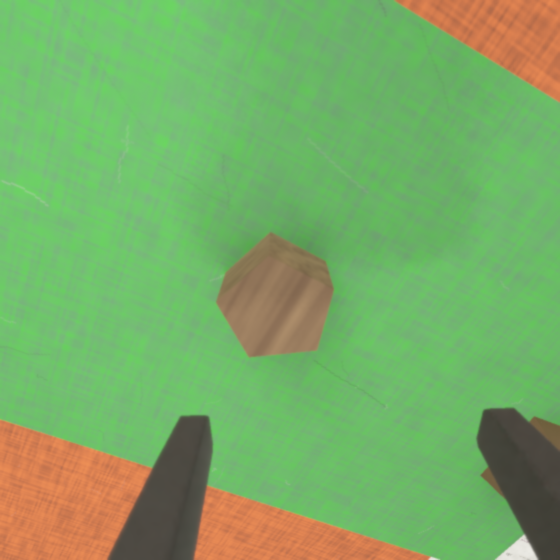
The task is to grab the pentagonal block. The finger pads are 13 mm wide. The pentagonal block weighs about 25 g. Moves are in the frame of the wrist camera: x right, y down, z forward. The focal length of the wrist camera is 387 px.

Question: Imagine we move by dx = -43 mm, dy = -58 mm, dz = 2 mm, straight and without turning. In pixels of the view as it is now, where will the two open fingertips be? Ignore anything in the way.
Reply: (44, 203) and (306, 195)

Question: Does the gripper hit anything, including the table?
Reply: No.

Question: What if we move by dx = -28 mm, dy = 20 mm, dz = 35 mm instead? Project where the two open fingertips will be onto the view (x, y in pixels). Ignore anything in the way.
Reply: (148, 449) and (344, 444)

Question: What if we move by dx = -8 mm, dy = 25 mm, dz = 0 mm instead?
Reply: (180, 531) and (448, 525)

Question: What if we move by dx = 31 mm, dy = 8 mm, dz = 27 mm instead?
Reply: (323, 421) and (534, 416)

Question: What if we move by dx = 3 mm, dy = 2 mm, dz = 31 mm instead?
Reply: (236, 400) and (439, 395)
